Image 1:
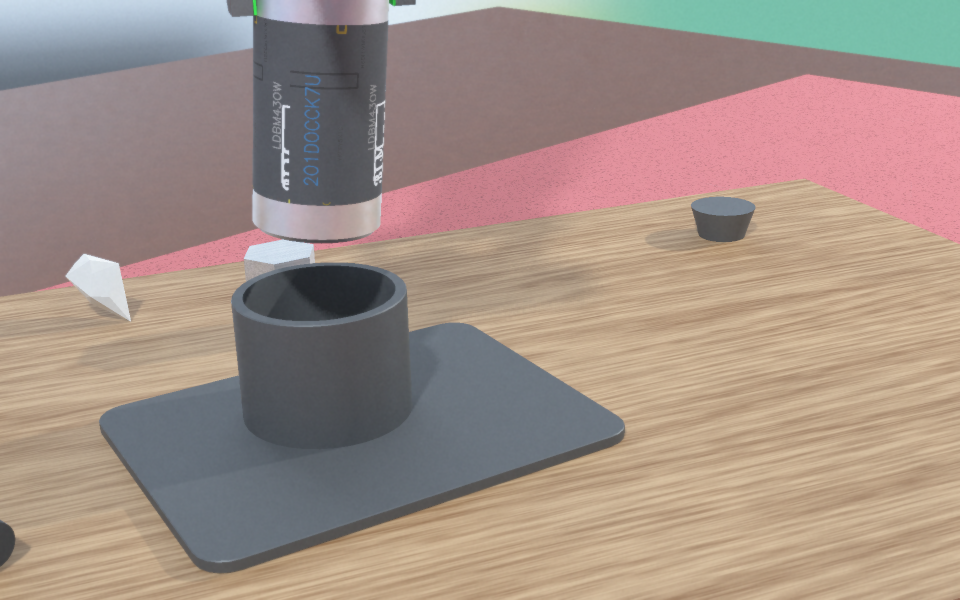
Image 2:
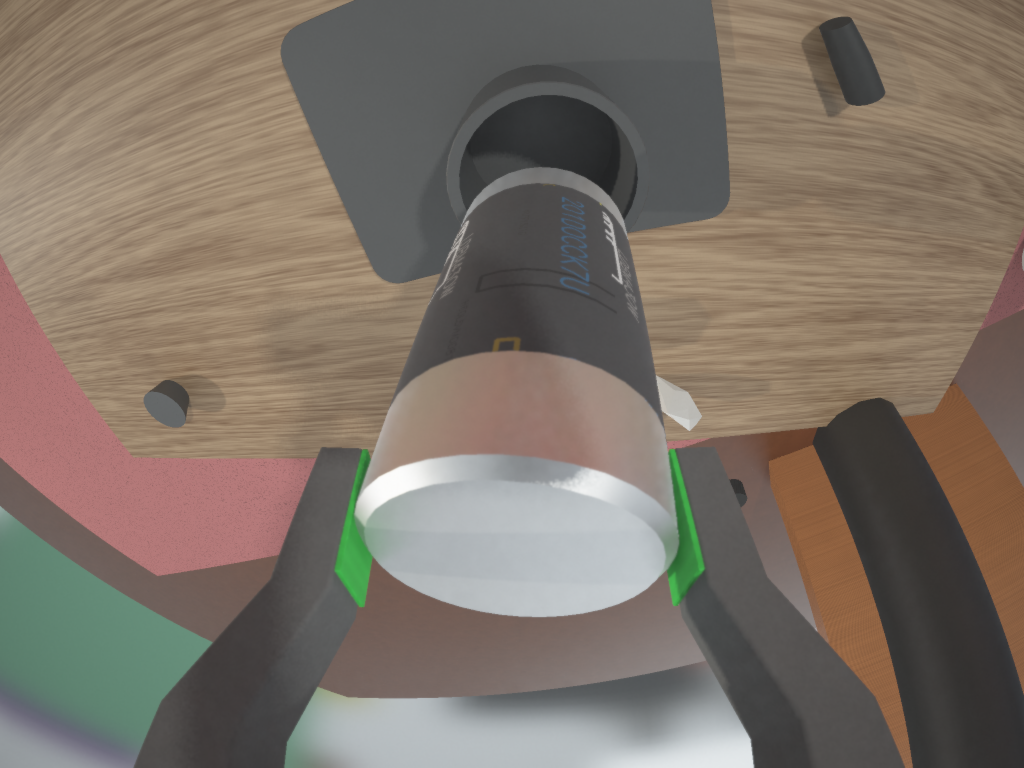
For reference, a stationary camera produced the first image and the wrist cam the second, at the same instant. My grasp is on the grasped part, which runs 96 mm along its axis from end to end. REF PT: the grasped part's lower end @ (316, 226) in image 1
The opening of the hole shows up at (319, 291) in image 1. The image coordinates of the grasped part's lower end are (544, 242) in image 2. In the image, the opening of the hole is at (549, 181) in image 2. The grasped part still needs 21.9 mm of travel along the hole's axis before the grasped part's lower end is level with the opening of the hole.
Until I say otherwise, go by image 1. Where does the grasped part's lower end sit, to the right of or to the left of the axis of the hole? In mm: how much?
Right, 0.9 mm

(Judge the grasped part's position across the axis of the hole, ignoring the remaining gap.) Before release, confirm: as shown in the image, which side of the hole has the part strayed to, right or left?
Right

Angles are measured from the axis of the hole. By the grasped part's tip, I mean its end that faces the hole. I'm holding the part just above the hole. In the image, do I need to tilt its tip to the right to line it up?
Yes

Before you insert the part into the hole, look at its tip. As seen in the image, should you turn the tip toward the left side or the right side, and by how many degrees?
The right side, 5 degrees

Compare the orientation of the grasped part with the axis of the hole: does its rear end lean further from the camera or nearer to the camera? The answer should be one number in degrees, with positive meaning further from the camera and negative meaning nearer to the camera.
1

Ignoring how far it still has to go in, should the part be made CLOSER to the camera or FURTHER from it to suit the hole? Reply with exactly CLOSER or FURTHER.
CLOSER
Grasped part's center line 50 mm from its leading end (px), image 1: (319, 92)
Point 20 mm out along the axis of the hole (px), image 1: (315, 240)
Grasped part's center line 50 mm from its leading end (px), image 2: (533, 355)
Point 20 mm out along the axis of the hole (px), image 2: (554, 205)
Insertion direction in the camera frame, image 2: [0.00, -0.68, 0.73]
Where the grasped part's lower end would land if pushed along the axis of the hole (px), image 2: (540, 212)
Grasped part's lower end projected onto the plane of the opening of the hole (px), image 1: (321, 281)

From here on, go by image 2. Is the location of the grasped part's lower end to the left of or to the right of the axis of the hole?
Left

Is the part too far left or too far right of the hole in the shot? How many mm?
Left, 4.4 mm

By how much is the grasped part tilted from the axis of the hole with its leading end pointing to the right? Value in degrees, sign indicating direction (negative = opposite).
5
